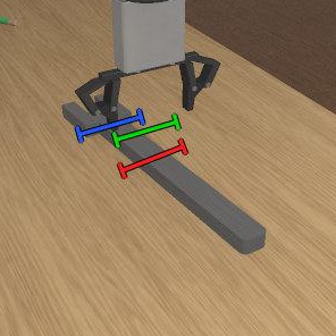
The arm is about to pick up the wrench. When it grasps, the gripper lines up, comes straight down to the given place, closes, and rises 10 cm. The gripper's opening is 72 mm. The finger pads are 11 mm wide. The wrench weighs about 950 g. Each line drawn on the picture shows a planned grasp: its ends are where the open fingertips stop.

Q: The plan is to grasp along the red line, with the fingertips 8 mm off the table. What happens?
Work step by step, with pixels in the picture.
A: Open fingertips: (122, 170) and (183, 146)
Way in: clear.
The fingers overlap it by 7 mm from their tips.
Width at the pads: 25 mm
Once gripped, the pads press on it head-on.
Weight: about 950 g
Center of mass: (148, 156), 7 mm horizontally from the middle of where it's gripped
The pads can hold that.
Answer: It's held firmly, and lifts cleanly.
